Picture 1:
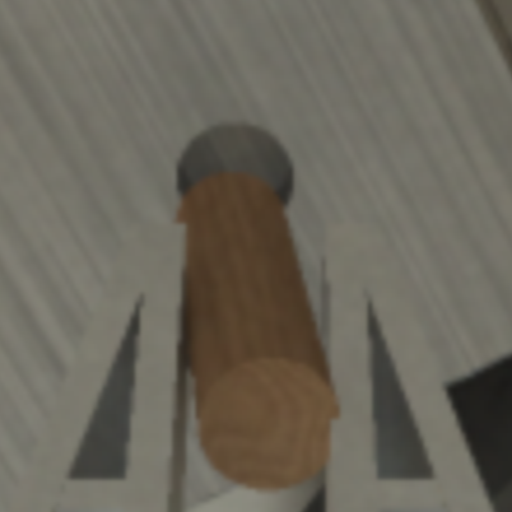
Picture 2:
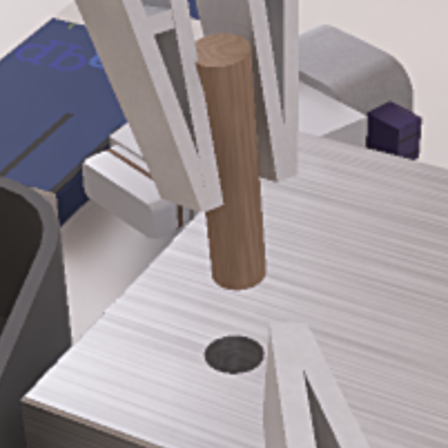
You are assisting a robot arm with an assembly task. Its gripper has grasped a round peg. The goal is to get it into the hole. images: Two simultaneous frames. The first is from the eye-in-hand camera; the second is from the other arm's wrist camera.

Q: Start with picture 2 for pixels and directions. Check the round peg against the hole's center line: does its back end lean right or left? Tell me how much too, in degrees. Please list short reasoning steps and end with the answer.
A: Tip at x=239, y=272
30 mm back along its center line: x=221, y=78
If it were straight, that would be at x=236, y=70
The difference has a component of 14.4 px left
At about 8.42 px/mm, that's 14.4 / 8.42 = 1.7 mm
Its back end leans asin(1.7 / 30) = 3° that way, so its tip points right
Answer: left, 3°

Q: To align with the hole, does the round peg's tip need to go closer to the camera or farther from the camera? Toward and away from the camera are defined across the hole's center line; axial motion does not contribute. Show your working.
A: Picture 2: tip at x=239, y=272, hole at x=234, y=354
Picture 1: tip at x=231, y=225, hole at x=235, y=179
Let g be the gap along the axis, d the offset away from picture 2's camera, and s the offset to the right in picture 2
s ≈ 0.8 mm
In picture 2 it looks 10.8 mm out along the axis: 0.77 g + 0.64 d = 10.8
In picture 1 it looks 3.0 mm out along the axis: 0.29 g + 0.83 d - 0.47 s = 3.0
Solving: g = 15.0 mm, d = -1.2 mm
Answer: farther

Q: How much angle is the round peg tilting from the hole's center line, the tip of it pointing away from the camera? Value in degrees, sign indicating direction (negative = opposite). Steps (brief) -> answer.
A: If it were straight, the round peg would be seen about 53° from end-on
It's seen about 50° from end-on
Its back end leans 53 - 50 = 3° closer to the camera, so its tip points farther from the camera
Answer: 3
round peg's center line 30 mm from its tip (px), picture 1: x=264, y=396
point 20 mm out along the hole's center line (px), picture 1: x=229, y=272
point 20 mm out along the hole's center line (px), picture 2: x=232, y=236
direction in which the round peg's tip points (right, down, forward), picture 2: [0.12, 0.71, 0.69]
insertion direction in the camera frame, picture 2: [0.06, 0.75, 0.66]
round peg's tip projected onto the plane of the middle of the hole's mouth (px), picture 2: x=240, y=360
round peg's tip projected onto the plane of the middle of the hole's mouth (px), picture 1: x=235, y=158

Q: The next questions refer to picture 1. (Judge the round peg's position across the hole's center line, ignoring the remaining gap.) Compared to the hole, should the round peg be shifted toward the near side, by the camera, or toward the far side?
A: Toward the far side, 1.5 mm.

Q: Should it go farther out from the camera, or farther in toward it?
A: Farther out from the camera, 1.5 mm.

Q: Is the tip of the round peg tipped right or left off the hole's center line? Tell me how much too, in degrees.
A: left, 4°

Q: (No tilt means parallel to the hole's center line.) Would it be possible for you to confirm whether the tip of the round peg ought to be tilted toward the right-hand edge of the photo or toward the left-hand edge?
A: It ought to be tilted toward the right-hand edge.
